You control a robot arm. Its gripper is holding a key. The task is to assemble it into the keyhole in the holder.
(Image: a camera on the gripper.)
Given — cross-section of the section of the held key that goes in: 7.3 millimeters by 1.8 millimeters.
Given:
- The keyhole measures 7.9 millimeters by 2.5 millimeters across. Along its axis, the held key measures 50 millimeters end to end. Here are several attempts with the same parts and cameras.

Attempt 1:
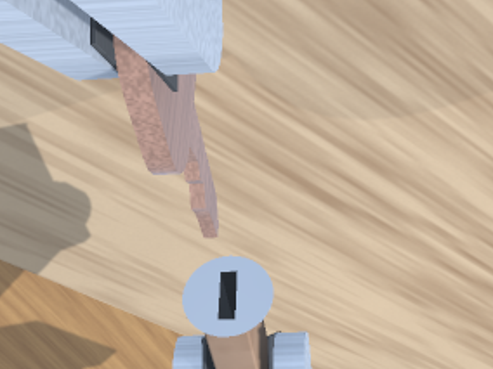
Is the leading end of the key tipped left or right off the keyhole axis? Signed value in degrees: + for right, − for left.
0
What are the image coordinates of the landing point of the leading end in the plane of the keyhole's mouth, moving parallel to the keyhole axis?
(227, 295)

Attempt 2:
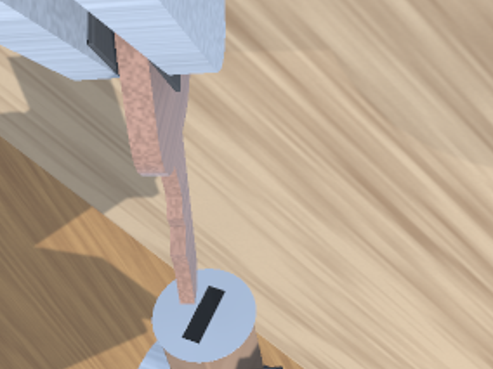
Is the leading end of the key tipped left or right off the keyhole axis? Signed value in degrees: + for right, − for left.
-8
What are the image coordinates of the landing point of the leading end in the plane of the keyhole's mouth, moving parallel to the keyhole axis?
(193, 313)

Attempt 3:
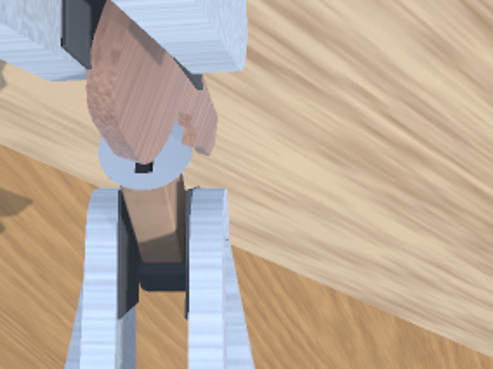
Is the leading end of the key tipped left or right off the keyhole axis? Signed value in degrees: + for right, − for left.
6
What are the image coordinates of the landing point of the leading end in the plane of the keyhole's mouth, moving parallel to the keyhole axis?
(206, 149)

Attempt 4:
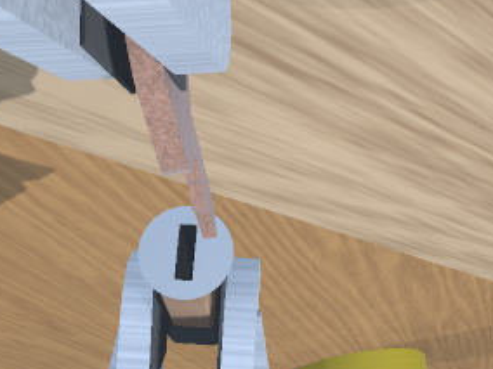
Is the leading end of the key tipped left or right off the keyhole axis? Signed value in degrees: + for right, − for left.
6
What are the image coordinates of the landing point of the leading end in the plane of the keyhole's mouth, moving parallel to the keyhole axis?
(212, 245)

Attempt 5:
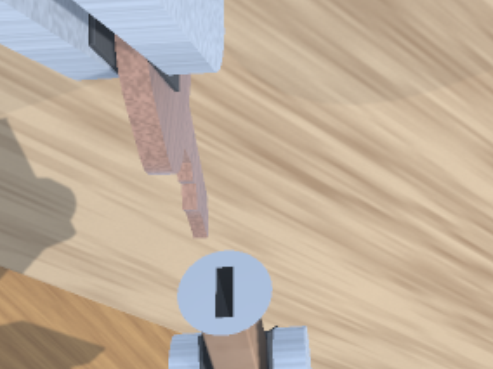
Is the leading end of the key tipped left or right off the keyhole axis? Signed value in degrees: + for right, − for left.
-2
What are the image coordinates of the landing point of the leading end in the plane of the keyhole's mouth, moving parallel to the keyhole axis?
(213, 274)

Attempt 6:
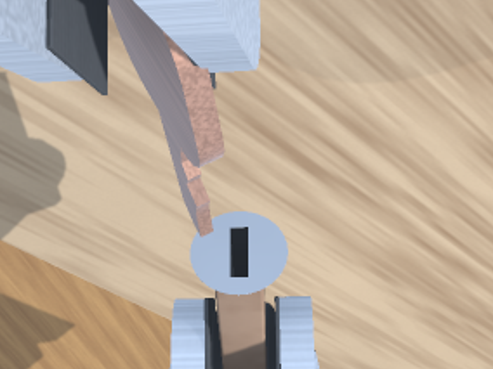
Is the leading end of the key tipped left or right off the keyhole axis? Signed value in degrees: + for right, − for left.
5
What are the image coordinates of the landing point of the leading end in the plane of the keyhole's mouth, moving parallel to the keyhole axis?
(206, 247)

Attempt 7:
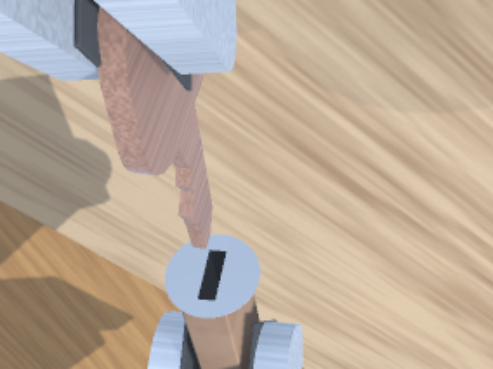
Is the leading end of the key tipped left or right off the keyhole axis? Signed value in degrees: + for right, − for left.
-3
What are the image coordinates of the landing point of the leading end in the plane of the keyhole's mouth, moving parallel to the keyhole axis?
(210, 275)

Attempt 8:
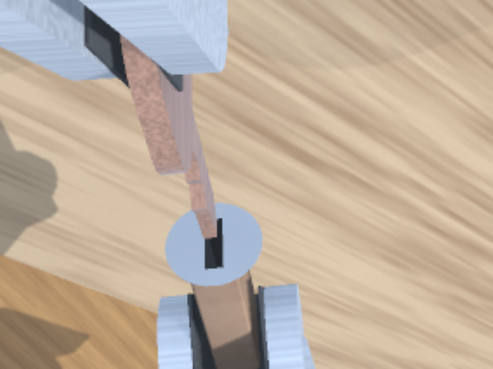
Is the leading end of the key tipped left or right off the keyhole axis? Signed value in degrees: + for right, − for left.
0
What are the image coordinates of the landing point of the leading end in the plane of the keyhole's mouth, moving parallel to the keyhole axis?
(213, 244)
